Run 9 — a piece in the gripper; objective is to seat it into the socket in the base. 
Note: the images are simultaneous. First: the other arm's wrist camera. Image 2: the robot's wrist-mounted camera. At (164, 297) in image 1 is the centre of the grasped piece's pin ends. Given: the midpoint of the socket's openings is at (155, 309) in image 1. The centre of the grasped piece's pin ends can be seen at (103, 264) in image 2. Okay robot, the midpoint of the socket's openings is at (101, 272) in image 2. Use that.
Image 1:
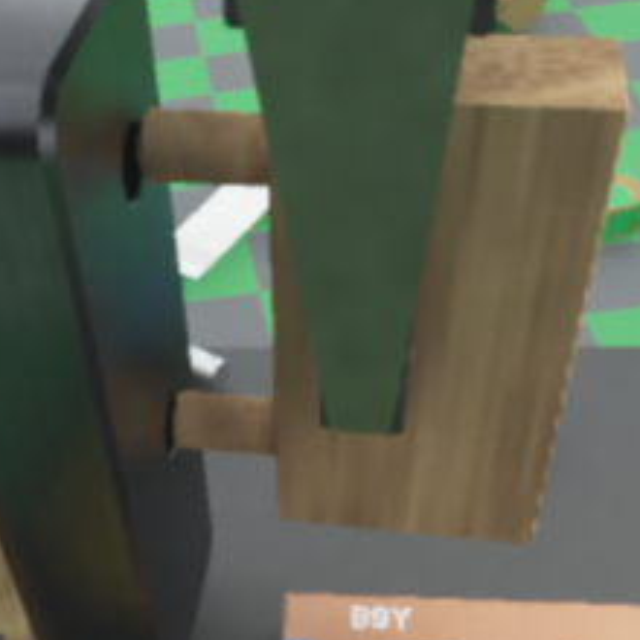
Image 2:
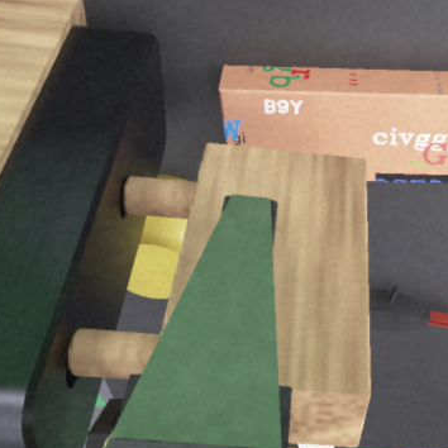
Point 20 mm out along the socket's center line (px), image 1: (311, 320)
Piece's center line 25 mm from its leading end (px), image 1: (358, 310)
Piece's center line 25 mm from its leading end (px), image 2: (233, 275)
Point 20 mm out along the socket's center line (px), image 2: (204, 281)
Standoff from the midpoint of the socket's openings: 1 mm
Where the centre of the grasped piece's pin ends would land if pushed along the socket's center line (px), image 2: (100, 264)
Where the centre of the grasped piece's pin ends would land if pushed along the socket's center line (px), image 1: (159, 296)

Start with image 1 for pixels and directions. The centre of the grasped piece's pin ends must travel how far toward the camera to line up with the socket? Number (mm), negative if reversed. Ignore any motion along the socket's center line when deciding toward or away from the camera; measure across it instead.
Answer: +2

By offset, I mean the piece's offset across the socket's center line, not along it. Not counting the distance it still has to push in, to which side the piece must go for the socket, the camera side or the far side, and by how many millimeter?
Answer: To the camera side, 2 mm.

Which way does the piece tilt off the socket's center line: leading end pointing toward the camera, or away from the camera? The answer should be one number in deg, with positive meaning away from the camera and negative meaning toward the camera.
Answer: 0

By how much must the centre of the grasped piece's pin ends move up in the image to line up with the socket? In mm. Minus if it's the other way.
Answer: -2

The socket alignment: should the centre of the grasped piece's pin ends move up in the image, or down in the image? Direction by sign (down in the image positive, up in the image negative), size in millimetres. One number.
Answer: +2

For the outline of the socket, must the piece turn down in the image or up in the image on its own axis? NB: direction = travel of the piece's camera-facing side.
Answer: Down

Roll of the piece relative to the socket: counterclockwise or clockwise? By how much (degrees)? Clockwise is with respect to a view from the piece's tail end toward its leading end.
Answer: Clockwise, 4 degrees

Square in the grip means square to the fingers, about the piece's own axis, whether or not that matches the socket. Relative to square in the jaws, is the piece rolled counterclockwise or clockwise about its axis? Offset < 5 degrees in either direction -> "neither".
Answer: neither
